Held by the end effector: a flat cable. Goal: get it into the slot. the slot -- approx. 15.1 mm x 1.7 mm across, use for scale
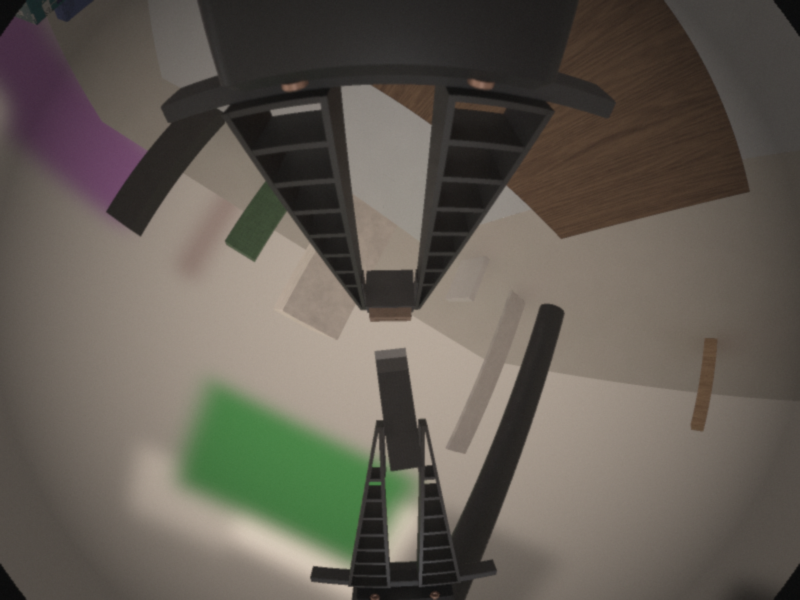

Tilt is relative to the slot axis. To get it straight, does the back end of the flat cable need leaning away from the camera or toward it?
Away from the camera

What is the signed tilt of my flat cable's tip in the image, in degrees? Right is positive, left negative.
-6°

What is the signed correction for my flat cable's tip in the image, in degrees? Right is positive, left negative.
6°

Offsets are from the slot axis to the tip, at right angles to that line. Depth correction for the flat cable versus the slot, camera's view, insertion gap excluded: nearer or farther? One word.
farther

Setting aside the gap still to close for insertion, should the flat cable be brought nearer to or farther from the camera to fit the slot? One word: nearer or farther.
farther

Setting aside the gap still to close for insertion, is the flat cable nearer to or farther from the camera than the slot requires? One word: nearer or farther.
nearer
